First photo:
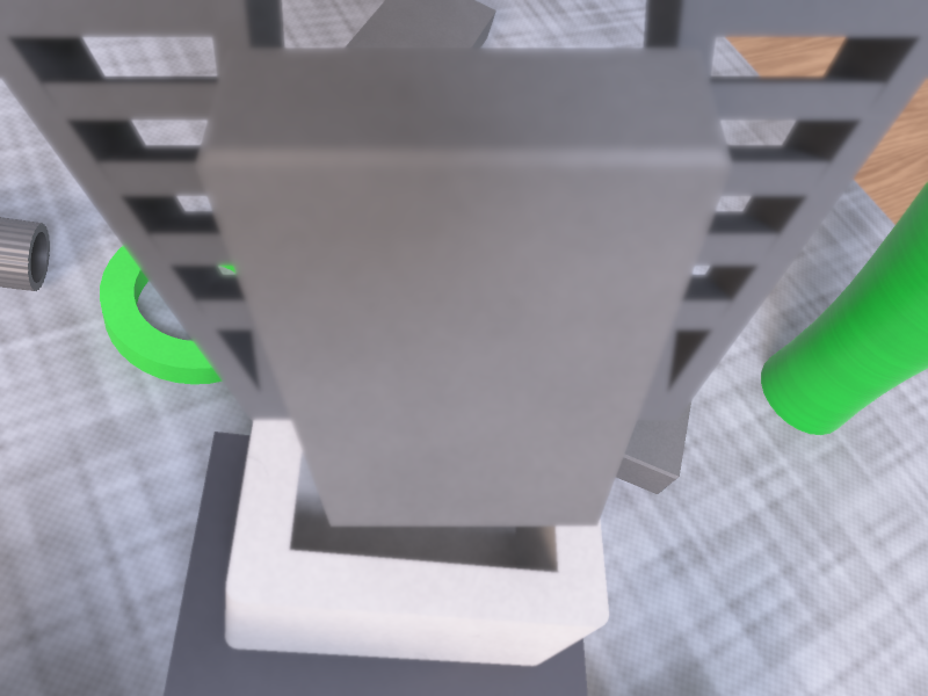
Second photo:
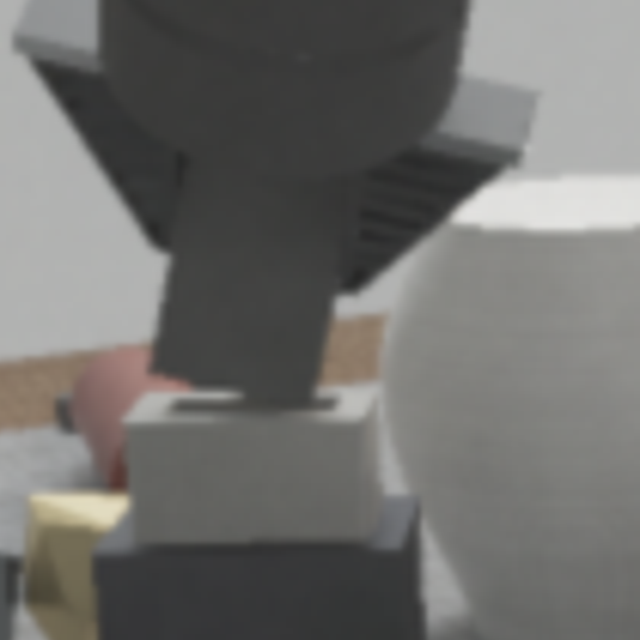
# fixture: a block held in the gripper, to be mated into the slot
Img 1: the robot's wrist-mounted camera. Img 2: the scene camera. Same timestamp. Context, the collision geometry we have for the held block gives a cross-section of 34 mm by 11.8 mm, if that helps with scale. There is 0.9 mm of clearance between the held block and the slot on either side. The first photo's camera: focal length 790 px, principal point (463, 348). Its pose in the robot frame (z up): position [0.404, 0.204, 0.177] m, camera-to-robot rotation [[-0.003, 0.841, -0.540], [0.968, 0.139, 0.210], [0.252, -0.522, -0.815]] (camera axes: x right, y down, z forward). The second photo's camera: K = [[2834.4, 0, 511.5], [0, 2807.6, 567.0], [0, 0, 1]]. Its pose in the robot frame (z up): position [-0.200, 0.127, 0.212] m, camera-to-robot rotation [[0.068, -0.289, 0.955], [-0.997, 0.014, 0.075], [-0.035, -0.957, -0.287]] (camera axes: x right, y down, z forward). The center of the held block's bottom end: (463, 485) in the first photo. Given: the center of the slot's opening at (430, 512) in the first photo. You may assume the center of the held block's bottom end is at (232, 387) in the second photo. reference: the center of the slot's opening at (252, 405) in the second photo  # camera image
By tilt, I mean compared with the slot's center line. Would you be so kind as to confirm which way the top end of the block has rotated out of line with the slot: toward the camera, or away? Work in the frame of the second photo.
Toward
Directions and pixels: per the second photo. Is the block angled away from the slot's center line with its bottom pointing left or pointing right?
Left
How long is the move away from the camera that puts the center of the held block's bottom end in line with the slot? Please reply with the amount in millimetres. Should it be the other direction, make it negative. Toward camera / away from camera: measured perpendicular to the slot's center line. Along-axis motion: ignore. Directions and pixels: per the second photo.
2
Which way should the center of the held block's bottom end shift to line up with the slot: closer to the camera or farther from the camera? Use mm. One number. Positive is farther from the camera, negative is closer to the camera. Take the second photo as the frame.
2
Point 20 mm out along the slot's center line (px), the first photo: (468, 450)
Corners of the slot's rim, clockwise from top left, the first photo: (301, 451), (552, 479), (558, 572), (289, 550)
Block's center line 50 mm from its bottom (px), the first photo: (463, 226)
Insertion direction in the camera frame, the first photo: [-0.25, 0.52, 0.81]
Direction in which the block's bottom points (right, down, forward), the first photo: [0.00, 0.56, 0.83]
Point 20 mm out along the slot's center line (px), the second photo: (246, 310)
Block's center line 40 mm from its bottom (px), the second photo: (268, 201)
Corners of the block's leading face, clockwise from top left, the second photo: (159, 363), (313, 398), (306, 411), (149, 375)
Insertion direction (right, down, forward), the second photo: [0.04, 0.96, 0.29]
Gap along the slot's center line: 4 mm
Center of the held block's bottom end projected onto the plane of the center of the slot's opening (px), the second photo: (233, 408)
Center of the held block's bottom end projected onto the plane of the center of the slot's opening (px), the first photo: (455, 497)
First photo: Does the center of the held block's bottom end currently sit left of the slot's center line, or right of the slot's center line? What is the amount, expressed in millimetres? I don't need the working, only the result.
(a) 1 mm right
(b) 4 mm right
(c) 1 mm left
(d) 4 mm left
b
